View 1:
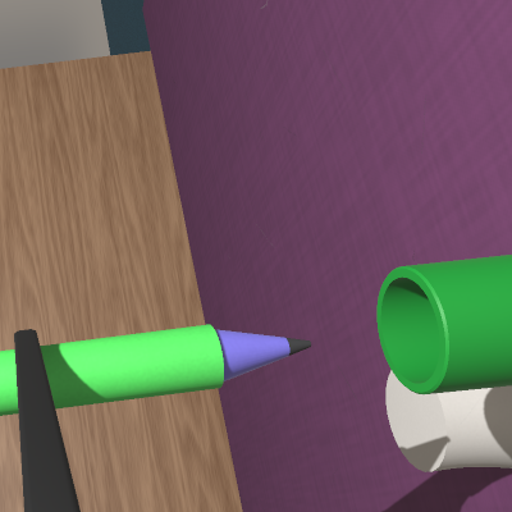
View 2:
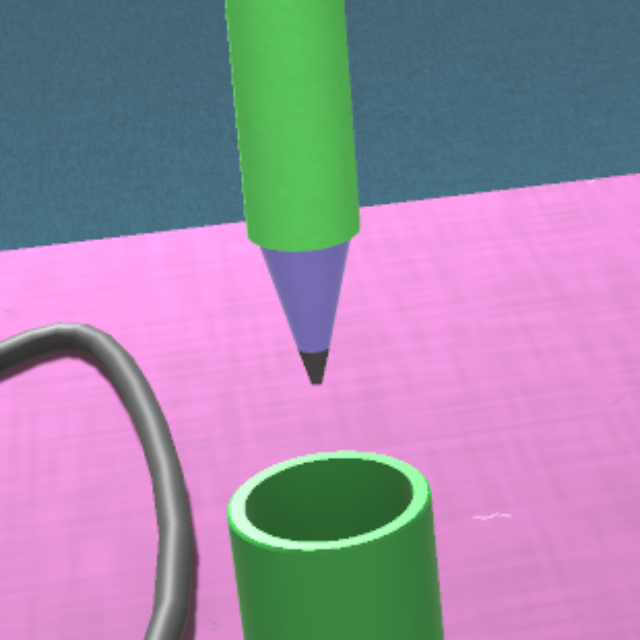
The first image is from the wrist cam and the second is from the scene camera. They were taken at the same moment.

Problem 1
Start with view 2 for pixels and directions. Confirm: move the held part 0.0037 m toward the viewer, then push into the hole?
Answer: Not yet. That move goes the wrong way. Move the held part 0.0037 m away from the viewer. Then slide it straight in.
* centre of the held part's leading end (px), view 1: [309, 343]
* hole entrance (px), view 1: [408, 330]
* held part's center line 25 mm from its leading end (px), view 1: [185, 359]
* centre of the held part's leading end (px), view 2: [316, 383]
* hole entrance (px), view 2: [329, 498]
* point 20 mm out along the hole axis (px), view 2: [312, 352]
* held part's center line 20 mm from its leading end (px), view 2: [303, 225]
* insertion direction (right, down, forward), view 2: [0.03, 0.90, 0.43]
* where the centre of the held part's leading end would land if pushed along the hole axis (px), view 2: [331, 513]
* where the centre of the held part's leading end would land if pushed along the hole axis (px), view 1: [399, 334]
